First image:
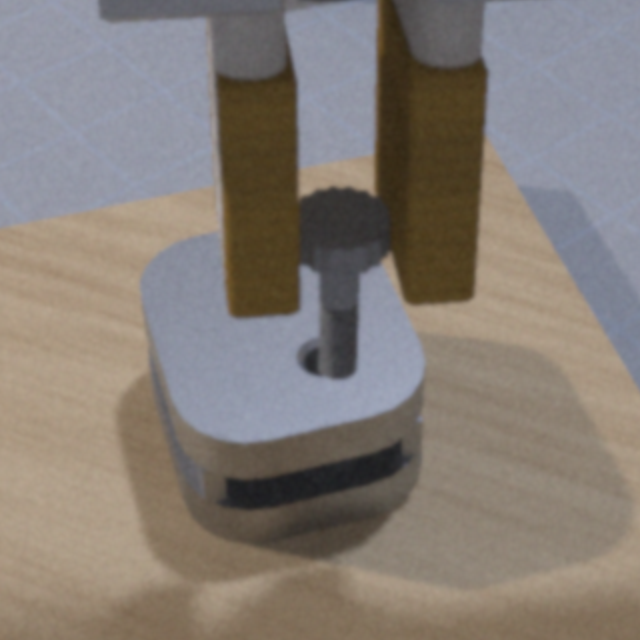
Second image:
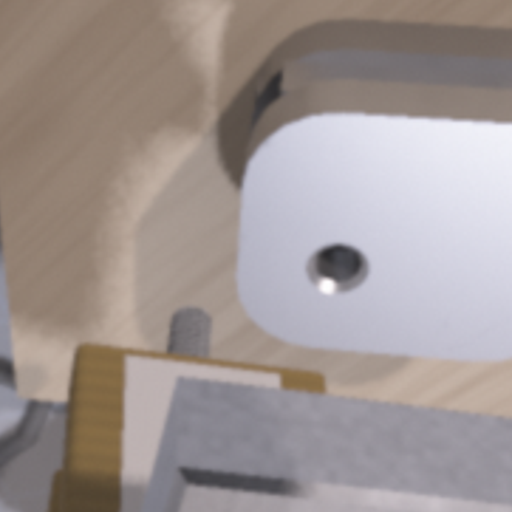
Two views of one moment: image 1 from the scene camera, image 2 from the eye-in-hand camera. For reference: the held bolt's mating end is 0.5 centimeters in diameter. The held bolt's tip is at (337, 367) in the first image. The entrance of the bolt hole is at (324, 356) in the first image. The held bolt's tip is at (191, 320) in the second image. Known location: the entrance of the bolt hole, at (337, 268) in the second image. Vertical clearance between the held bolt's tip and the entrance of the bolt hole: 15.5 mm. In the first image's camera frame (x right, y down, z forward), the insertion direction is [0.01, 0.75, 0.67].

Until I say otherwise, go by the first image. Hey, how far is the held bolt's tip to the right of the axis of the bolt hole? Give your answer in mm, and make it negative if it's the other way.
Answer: 1.7
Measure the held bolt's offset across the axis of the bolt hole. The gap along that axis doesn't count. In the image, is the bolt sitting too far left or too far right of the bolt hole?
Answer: Right
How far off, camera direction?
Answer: 17.0 mm too close to the camera.
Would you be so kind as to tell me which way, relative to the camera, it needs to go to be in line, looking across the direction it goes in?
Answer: Away from the camera
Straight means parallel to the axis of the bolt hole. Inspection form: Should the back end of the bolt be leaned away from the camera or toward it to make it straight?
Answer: The back end should be leaned 2° toward the camera.
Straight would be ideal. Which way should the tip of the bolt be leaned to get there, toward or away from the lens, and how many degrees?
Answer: Away from the lens, 2°
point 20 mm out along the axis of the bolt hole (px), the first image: (322, 249)
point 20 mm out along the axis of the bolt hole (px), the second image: (332, 378)
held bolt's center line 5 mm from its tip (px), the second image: (188, 350)
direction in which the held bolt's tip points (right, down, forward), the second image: [0.11, -0.75, 0.65]
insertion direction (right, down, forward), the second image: [0.14, -0.73, 0.67]
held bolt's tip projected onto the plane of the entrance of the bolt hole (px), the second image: (204, 239)
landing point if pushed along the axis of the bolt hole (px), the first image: (339, 449)
